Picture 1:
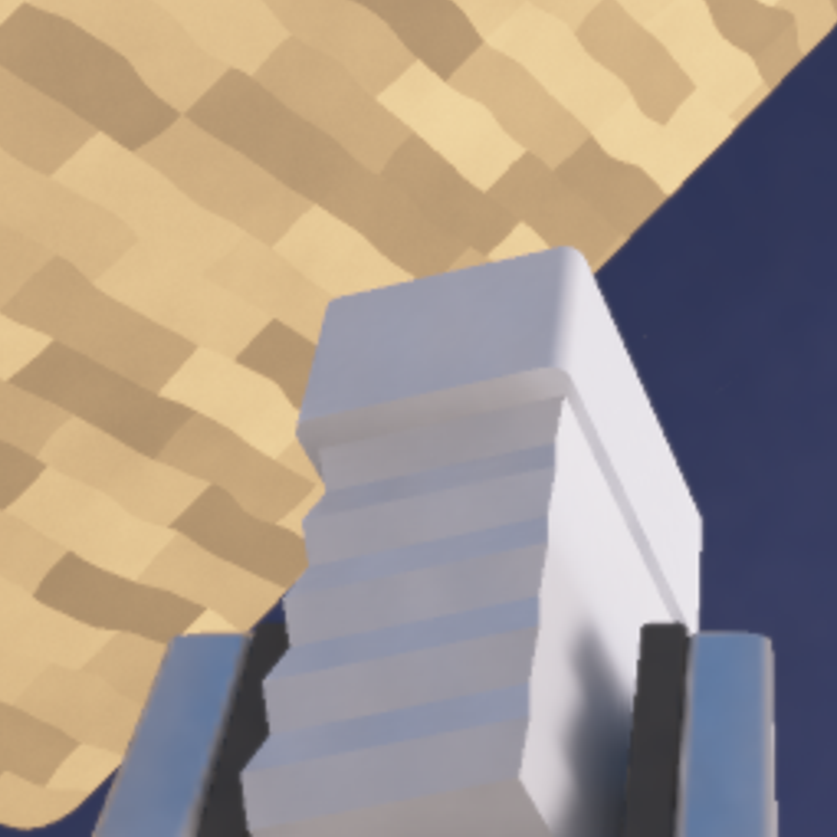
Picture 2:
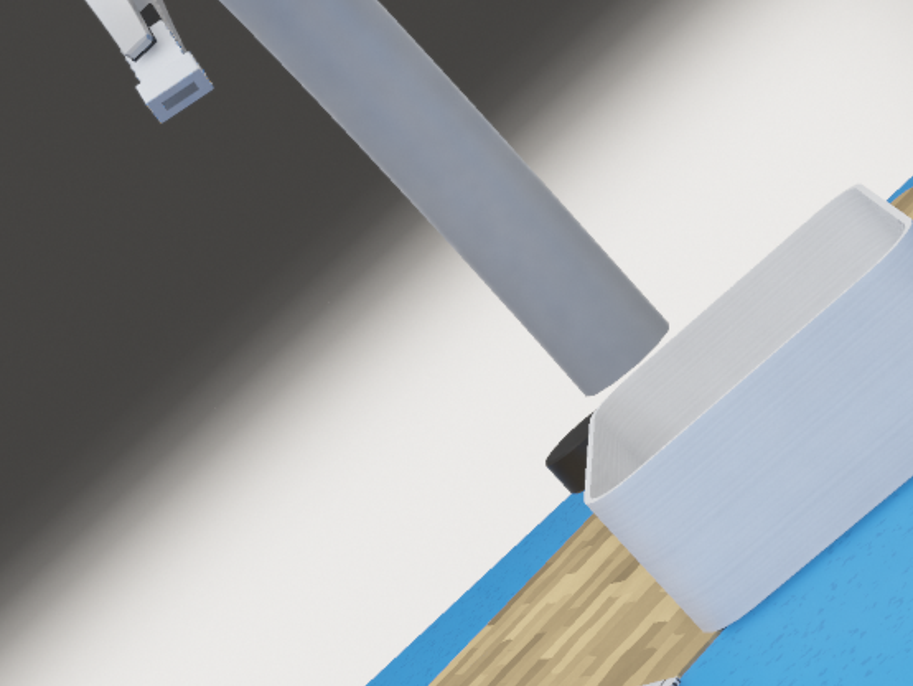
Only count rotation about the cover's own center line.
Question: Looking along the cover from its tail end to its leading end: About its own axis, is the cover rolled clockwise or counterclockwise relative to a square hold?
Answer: counterclockwise

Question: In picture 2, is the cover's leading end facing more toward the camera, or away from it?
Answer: toward

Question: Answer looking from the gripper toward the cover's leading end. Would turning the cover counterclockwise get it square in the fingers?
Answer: no

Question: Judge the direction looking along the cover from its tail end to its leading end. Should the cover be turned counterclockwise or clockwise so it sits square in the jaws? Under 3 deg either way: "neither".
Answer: clockwise
